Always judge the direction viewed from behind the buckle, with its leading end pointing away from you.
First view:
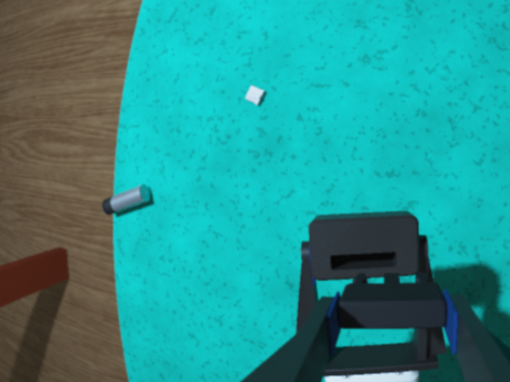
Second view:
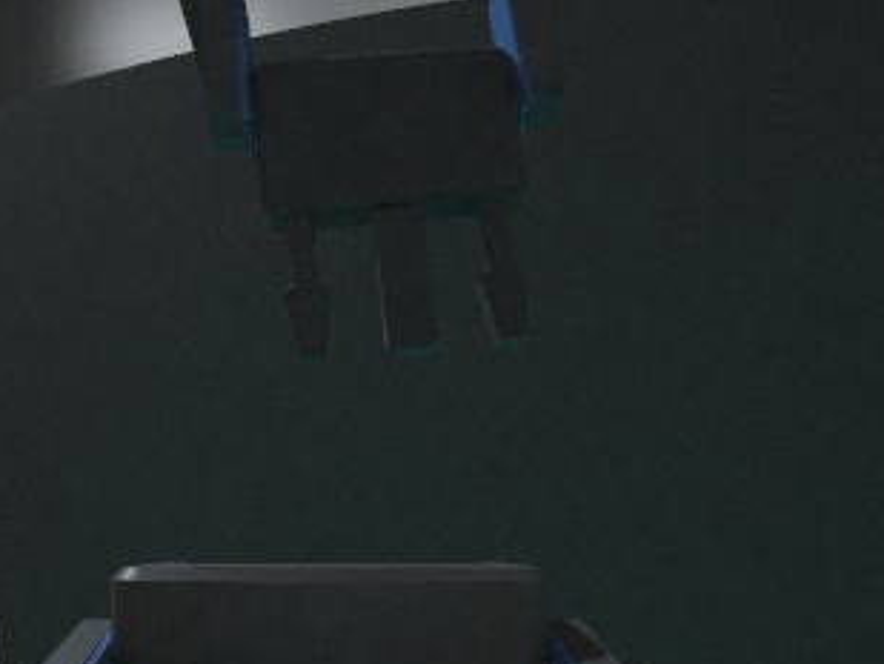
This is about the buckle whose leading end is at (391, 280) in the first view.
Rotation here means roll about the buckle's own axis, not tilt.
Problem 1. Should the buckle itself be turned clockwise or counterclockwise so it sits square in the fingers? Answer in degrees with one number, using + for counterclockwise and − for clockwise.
0
